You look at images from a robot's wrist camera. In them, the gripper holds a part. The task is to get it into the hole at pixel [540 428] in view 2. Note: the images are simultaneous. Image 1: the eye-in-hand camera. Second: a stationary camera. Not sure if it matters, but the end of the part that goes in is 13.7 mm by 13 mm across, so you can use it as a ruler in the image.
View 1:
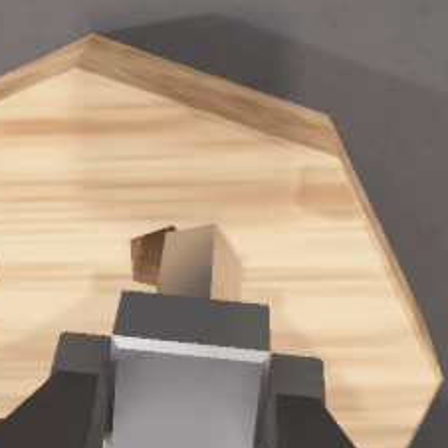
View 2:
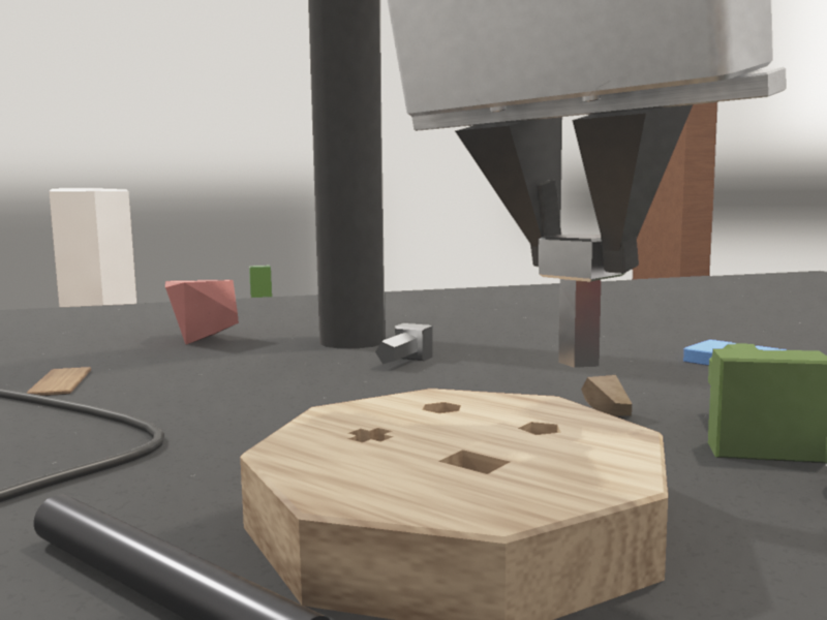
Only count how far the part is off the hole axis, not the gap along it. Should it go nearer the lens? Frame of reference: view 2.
Yes

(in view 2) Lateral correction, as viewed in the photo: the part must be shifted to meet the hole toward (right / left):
Left

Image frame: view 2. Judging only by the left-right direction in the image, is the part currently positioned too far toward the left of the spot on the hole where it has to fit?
No

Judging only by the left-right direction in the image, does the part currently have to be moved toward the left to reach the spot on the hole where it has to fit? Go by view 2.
Yes
